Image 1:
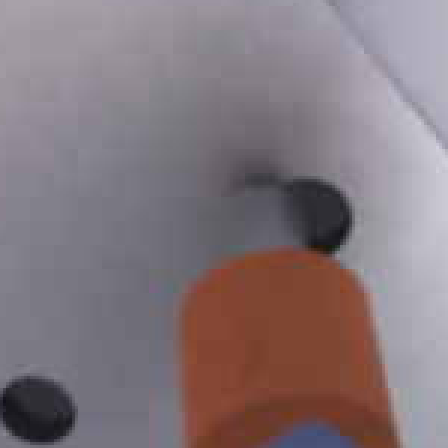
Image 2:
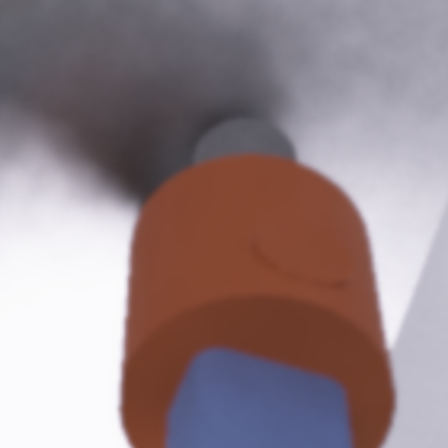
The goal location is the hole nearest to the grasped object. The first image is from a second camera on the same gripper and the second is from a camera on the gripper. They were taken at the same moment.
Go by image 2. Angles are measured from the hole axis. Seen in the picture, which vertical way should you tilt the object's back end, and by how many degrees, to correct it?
Up, 17°
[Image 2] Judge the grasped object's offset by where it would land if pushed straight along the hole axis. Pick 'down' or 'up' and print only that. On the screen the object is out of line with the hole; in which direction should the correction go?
down
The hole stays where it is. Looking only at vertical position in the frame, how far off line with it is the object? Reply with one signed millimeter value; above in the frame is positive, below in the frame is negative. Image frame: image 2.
+5.0 mm
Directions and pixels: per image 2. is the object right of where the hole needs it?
no
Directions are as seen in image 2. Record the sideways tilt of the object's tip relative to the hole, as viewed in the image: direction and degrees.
Right, 9°
